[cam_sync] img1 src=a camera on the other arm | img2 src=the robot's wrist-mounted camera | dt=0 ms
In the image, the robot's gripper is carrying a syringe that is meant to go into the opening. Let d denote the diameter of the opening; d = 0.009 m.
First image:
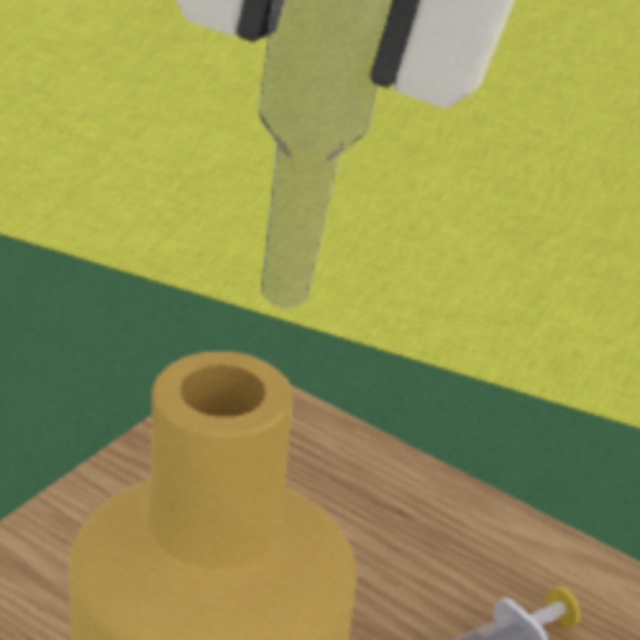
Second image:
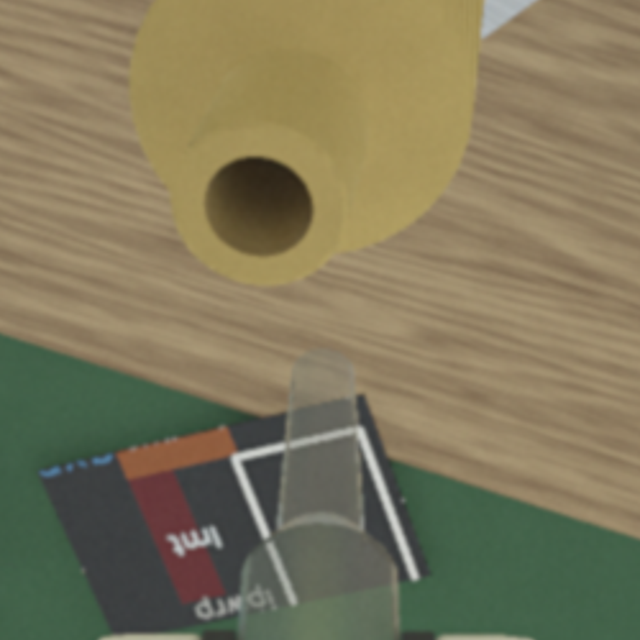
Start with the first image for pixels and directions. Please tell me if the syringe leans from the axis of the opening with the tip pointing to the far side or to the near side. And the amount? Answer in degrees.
10° to the far side
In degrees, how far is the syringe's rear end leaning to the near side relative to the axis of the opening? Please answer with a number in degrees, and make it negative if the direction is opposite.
10
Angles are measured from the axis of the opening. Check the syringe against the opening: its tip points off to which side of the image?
Left
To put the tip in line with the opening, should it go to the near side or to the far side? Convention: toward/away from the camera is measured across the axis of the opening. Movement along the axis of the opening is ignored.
Far side
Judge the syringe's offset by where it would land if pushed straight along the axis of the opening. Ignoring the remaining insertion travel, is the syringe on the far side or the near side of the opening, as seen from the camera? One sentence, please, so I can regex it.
It is on the near side.
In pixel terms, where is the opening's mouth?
(222, 390)
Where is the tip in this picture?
(284, 290)
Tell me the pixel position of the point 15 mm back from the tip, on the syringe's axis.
(306, 164)
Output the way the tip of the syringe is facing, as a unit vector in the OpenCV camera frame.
[-0.05, 0.56, 0.83]
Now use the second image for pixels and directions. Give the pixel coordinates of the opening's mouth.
(258, 207)
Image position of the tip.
(323, 373)
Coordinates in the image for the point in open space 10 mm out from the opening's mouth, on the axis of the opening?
(237, 261)
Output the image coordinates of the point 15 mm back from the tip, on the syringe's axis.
(320, 518)
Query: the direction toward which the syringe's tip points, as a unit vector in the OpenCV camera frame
[-0.03, -0.52, 0.85]
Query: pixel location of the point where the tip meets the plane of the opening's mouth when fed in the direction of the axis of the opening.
(348, 266)
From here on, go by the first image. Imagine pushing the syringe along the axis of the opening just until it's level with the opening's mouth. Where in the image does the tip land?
(272, 436)
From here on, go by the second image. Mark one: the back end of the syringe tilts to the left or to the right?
right
